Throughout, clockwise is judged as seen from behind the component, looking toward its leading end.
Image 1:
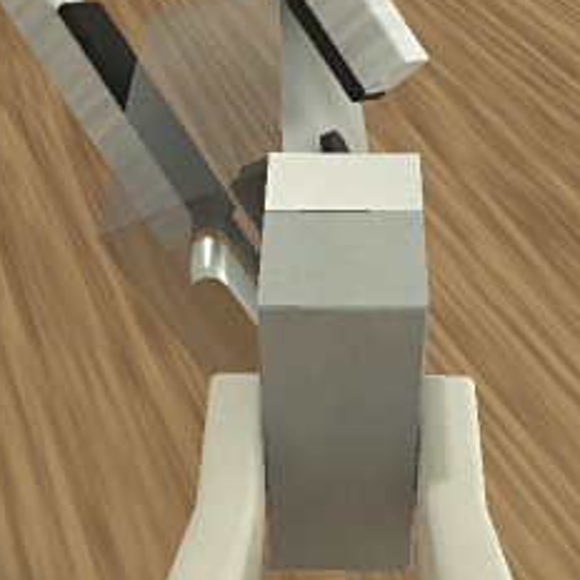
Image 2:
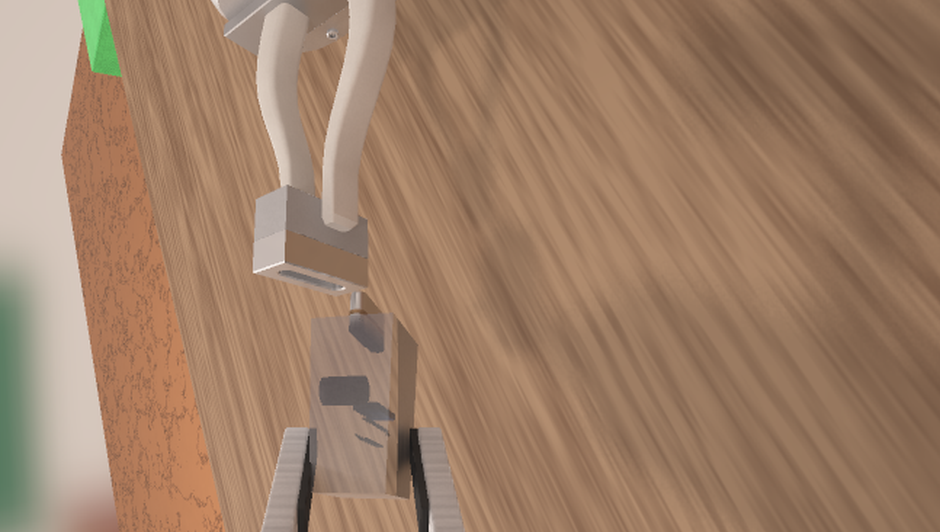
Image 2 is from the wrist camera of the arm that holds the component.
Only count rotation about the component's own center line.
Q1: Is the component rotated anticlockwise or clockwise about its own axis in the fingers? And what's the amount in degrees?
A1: anticlockwise, 17.3°
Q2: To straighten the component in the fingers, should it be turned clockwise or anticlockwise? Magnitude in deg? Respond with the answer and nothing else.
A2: clockwise, 17.3°
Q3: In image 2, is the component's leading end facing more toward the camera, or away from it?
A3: away
